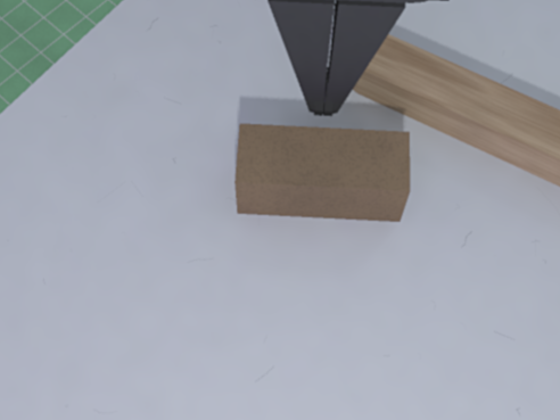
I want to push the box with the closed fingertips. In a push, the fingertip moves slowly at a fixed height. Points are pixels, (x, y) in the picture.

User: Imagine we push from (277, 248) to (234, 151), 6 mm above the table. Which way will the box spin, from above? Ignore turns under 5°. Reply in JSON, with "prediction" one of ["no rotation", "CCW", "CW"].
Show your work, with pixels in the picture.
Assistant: In the picture, it goes mostly up.
The center of mass is at (321, 173). Projected to the push's height, it's at (320, 184).
The push's line passes left of the center of mass.
Pushing up, left of the center of mass, turns it clockwise.
Answer: {"prediction": "CW"}
